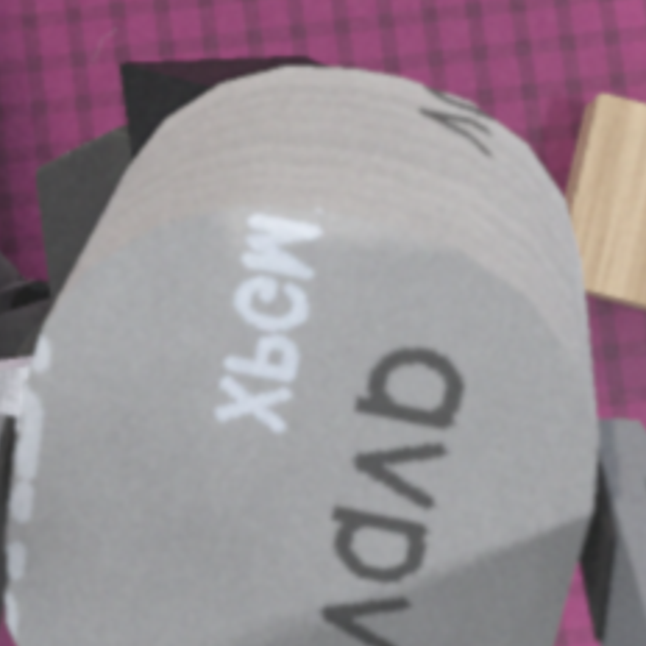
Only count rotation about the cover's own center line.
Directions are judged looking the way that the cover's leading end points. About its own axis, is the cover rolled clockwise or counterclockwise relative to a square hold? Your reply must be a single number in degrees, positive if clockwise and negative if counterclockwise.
+9
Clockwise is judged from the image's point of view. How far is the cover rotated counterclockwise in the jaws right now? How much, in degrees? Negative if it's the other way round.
-9
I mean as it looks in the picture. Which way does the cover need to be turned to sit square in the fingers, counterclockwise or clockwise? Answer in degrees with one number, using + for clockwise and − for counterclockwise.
-9
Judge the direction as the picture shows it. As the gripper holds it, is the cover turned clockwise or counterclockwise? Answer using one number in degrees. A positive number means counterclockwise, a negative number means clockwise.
-9
